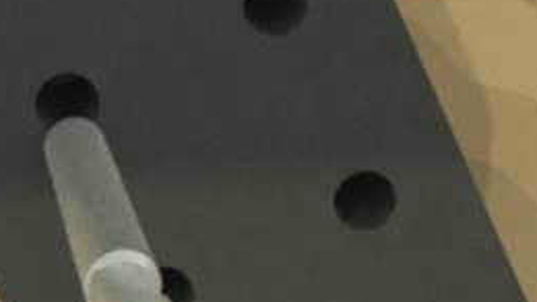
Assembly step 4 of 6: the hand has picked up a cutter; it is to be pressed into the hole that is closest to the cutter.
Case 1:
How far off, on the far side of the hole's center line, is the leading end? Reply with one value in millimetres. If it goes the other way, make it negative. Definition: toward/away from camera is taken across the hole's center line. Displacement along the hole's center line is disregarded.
3

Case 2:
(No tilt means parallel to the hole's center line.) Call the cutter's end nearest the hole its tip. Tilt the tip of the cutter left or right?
Right

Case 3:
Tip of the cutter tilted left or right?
Left

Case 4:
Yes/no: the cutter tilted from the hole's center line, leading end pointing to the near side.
yes

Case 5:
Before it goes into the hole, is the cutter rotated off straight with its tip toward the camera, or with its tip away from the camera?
It's rotated with its tip toward the camera.
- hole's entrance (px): x=67, y=104
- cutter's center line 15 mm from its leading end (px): x=98, y=216
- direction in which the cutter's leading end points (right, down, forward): [-0.09, -0.21, 0.97]
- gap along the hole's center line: 1 mm
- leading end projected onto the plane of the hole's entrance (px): x=72, y=139
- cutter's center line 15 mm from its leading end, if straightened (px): x=88, y=211
